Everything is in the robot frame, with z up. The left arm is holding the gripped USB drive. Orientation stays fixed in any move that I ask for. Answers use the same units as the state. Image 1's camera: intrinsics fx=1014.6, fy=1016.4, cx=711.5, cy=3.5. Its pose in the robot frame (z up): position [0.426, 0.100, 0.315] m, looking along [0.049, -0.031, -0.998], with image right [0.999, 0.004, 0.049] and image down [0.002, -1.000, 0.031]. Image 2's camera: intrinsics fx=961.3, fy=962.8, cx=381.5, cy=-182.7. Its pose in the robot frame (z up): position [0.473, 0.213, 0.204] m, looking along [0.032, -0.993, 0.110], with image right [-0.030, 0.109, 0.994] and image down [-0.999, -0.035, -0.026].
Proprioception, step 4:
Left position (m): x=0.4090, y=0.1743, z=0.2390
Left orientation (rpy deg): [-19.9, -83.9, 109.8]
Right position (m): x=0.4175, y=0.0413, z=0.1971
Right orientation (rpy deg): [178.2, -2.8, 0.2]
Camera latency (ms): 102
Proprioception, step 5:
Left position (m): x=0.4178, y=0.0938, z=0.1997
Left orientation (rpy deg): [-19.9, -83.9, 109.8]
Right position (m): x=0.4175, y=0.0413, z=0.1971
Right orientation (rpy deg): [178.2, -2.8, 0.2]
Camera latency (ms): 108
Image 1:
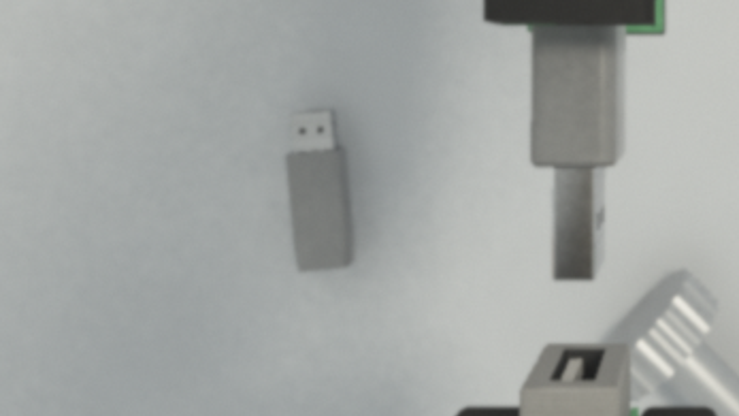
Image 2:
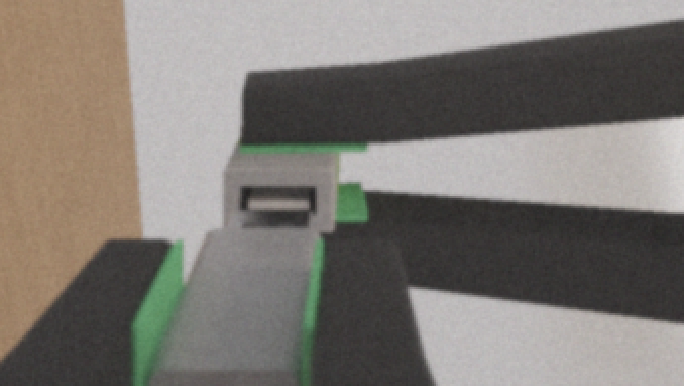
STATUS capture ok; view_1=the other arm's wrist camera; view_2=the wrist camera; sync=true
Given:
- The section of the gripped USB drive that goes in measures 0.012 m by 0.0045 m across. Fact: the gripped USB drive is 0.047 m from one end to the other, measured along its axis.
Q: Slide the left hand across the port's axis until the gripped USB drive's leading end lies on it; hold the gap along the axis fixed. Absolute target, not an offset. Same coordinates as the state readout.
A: x=0.4178, y=0.0938, z=0.1997
